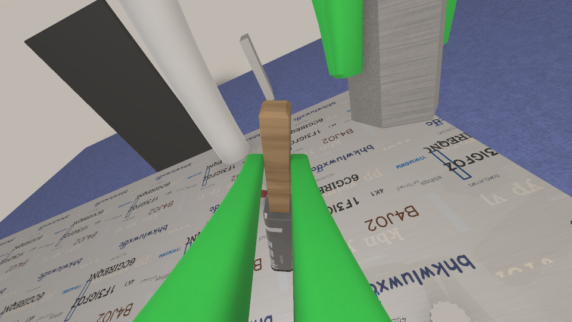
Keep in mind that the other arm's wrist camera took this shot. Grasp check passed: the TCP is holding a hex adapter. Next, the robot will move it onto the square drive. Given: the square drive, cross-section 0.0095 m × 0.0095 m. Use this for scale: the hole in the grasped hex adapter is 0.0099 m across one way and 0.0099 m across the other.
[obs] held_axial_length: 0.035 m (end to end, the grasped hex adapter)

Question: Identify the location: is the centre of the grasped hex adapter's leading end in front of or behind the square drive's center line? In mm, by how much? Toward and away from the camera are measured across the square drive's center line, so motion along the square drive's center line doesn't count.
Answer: 4 mm in front
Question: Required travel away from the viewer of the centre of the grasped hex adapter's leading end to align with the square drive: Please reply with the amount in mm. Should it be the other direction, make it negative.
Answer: 4
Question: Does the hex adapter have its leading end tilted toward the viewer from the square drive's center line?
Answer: yes
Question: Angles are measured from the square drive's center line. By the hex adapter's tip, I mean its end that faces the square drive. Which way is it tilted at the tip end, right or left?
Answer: right
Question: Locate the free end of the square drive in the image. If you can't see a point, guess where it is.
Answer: (275,105)
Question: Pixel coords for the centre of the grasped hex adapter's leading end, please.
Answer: (393,113)
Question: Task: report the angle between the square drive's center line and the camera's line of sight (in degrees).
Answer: 60
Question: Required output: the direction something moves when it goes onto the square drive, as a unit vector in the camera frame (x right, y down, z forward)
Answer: [0.01, 0.71, 0.70]
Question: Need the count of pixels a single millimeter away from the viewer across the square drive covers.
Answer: 1.8
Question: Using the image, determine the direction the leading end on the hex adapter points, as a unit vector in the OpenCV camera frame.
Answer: [0.23, 0.87, 0.44]
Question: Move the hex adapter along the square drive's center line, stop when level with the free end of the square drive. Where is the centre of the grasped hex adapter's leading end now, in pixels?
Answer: (388,125)
